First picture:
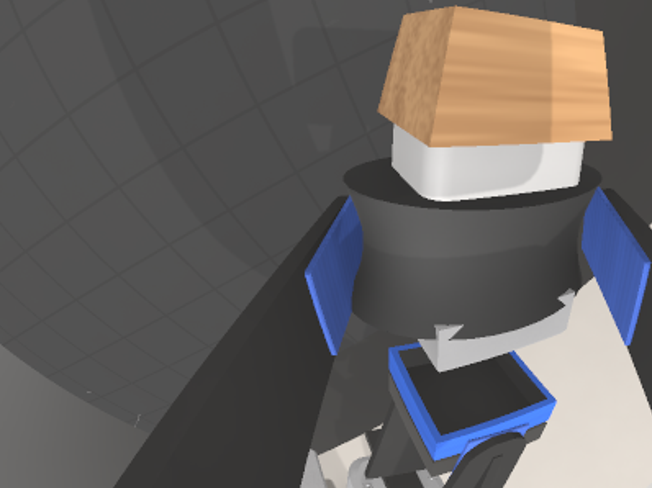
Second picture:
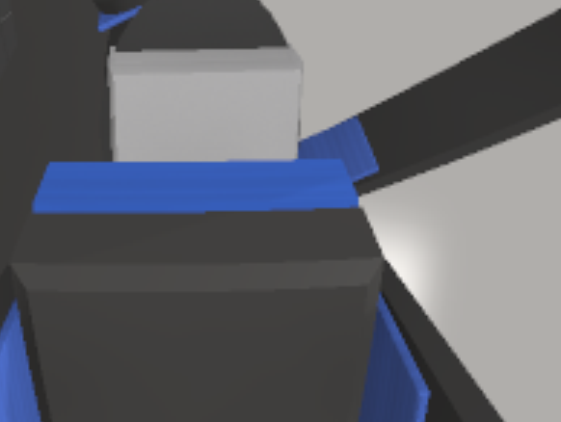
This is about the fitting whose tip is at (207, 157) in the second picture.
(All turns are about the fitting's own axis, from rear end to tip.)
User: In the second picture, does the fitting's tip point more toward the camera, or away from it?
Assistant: toward
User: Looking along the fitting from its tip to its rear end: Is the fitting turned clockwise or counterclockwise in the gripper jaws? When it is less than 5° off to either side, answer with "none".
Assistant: clockwise
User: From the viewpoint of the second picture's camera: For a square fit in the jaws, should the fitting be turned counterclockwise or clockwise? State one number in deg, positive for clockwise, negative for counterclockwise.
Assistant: -27.5
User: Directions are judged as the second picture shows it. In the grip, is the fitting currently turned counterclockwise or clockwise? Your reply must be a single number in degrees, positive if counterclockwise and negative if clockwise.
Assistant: -27.5
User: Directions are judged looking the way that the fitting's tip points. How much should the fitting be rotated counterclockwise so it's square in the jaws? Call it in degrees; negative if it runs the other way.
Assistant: -27.5
